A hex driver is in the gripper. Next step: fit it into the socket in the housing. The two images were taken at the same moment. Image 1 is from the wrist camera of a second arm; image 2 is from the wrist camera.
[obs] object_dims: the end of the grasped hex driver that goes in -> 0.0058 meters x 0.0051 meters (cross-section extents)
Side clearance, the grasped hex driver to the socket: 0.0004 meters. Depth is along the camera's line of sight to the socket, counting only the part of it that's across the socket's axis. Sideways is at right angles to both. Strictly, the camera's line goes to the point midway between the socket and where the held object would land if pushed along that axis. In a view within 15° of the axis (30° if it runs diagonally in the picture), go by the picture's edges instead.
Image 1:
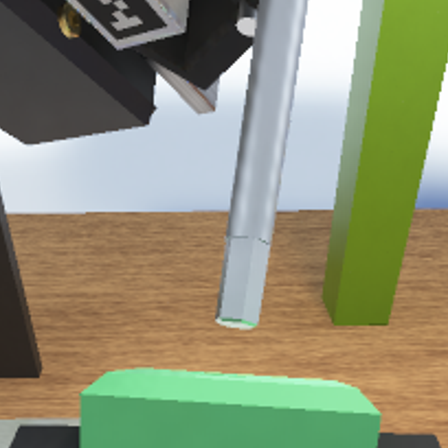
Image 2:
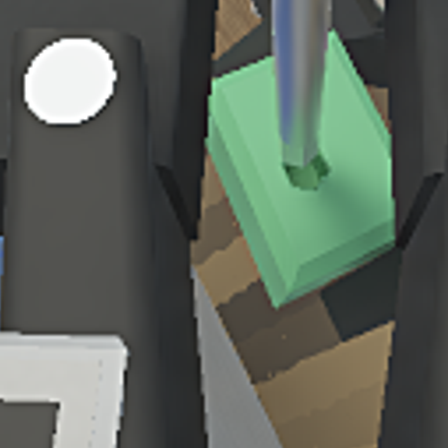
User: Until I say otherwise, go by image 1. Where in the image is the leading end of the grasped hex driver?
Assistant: (235, 325)
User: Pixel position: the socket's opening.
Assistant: (219, 374)
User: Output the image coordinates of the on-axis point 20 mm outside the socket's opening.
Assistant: (229, 205)
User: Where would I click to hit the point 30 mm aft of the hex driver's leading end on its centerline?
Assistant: (273, 69)
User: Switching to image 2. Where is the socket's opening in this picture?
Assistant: (305, 167)
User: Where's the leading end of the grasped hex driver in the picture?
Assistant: (298, 148)
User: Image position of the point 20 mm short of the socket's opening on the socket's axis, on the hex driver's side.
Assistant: (328, 125)
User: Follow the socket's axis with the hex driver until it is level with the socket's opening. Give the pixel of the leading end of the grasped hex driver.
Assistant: (292, 160)
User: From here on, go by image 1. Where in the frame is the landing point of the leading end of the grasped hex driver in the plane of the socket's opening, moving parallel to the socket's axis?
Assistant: (232, 375)
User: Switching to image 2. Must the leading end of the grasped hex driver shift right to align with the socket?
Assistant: yes
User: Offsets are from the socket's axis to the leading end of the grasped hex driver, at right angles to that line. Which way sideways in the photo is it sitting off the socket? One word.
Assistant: left
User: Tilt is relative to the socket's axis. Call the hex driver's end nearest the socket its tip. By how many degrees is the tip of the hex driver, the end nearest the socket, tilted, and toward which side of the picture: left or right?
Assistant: 7° to the right
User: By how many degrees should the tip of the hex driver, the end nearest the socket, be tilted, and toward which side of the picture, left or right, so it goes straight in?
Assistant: 7° to the left
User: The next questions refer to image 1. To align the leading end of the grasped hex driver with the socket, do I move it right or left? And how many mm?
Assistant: left, 1.7 mm
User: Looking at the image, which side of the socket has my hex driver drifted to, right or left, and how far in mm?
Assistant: Right, 1.7 mm
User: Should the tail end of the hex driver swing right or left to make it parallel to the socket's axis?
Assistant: left
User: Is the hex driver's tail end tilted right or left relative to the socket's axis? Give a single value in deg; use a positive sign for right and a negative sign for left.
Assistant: +5
